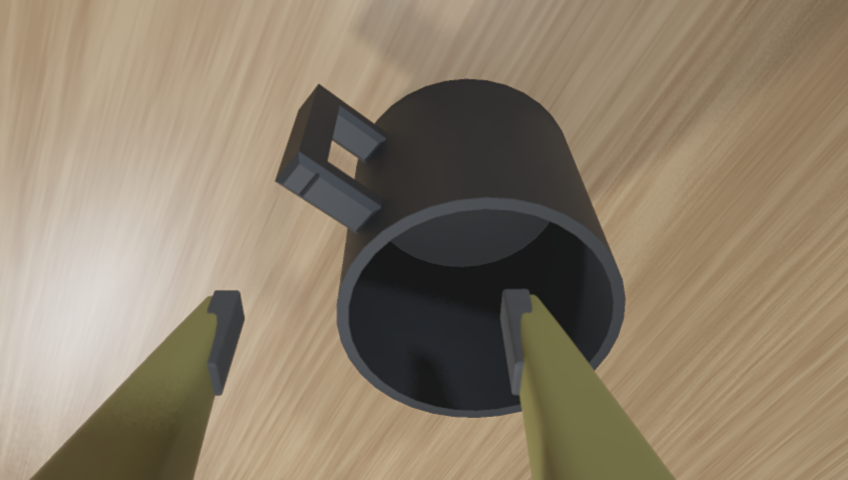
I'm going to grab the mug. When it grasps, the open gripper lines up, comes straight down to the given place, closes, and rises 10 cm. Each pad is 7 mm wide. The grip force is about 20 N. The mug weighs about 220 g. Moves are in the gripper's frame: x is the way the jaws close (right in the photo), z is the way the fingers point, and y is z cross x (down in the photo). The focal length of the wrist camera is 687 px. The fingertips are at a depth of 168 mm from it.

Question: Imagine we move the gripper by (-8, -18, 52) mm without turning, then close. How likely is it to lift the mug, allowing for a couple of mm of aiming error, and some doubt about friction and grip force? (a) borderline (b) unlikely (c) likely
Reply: b

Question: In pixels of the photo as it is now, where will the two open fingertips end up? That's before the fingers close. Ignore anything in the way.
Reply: (244, 139) and (460, 140)
